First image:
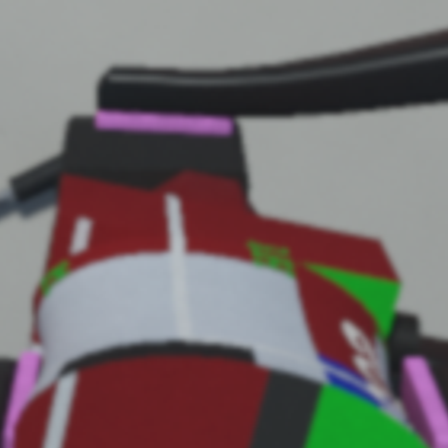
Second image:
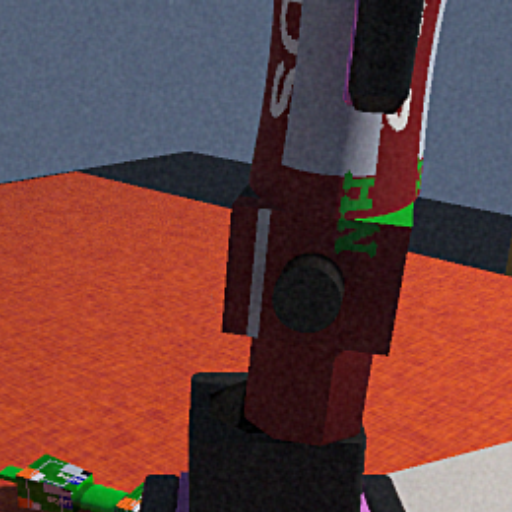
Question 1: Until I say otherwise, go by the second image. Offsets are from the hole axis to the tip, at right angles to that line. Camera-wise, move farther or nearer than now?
Farther
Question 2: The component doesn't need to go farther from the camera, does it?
Yes, it does.
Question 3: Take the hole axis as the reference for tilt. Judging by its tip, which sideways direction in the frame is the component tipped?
Left
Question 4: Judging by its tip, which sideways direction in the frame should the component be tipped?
Right
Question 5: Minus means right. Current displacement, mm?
-5.4 mm
